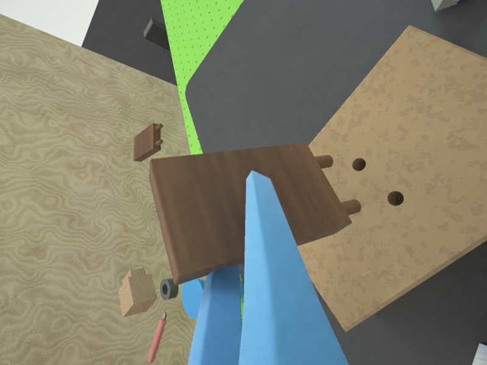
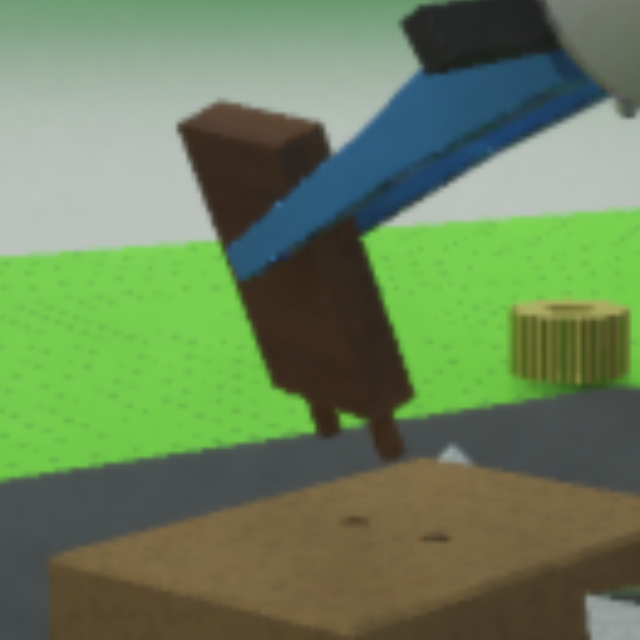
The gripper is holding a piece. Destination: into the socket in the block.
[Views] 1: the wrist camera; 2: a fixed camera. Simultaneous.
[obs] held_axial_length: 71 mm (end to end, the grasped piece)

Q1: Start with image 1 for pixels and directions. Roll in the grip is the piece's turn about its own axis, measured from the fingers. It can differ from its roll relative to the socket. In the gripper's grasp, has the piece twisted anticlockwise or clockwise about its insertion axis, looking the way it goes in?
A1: Clockwise
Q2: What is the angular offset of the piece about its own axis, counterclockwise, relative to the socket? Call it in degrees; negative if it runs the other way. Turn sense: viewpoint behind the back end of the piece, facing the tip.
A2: -14
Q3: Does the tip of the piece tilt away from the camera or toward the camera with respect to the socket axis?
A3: toward
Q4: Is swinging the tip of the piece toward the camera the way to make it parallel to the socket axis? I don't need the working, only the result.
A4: no
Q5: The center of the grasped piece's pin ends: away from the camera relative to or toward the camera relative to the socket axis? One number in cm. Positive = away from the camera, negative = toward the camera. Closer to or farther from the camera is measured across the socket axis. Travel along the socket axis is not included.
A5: 0.56
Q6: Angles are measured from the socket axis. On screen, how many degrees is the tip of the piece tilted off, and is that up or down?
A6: 19°, up
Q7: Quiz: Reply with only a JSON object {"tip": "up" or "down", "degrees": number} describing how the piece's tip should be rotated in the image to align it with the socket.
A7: {"tip": "down", "degrees": 19}
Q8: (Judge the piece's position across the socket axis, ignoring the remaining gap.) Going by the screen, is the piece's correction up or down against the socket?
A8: The correction is up on the screen.
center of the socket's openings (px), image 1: (376, 180)
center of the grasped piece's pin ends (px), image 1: (342, 182)
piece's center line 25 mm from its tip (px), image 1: (292, 192)
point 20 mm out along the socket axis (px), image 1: (357, 174)
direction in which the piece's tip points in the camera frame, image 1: [0.89, -0.15, 0.44]
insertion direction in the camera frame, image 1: [0.71, 0.11, 0.70]
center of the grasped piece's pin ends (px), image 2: (361, 443)
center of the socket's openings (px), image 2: (394, 529)
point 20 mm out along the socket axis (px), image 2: (394, 431)
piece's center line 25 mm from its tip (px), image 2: (322, 334)
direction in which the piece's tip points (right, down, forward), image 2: [0.28, 0.87, 0.40]
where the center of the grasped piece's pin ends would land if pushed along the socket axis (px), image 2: (361, 534)
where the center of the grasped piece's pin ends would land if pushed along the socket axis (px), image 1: (360, 186)
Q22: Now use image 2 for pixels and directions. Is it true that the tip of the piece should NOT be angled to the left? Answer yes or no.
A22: no
